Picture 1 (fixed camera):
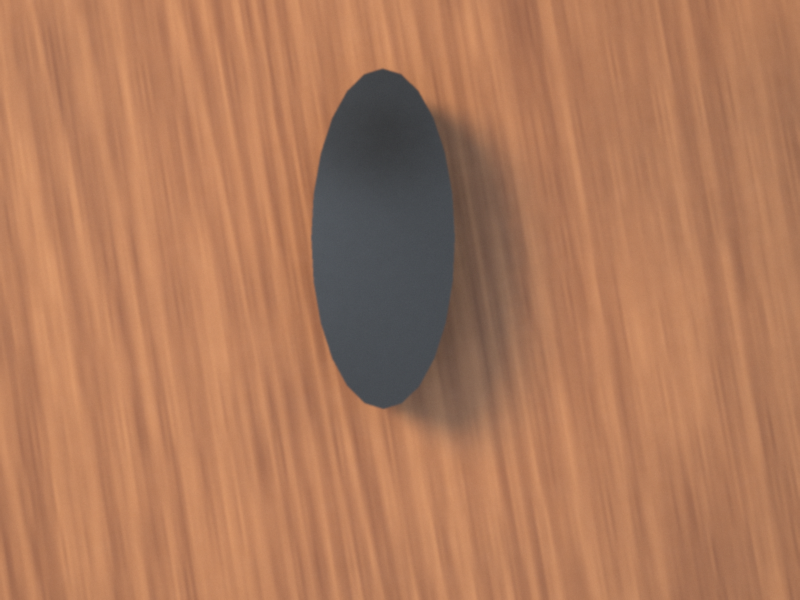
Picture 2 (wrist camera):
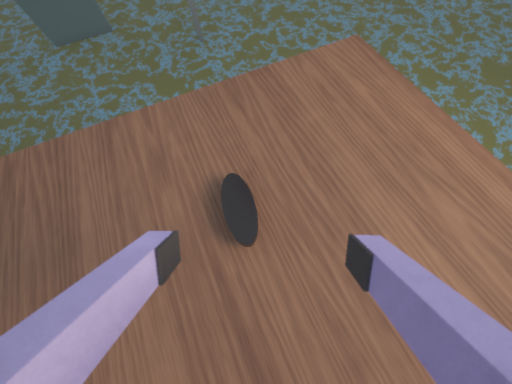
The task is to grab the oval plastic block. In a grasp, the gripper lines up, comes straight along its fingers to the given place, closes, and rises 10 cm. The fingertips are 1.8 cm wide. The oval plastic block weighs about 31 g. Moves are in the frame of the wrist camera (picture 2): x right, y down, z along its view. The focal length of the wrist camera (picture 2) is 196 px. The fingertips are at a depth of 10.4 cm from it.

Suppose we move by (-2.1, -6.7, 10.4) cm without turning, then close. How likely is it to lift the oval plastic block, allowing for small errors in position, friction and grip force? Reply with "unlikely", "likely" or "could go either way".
unlikely

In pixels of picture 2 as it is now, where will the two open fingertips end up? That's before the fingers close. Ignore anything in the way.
(198, 156) and (280, 156)
